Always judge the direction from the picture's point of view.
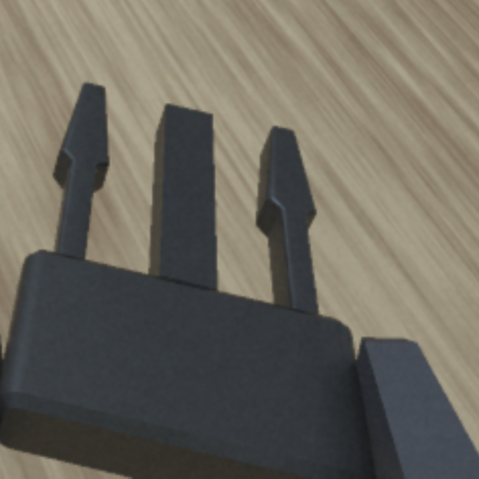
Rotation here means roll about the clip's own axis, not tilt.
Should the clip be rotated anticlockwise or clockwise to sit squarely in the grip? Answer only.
Anticlockwise
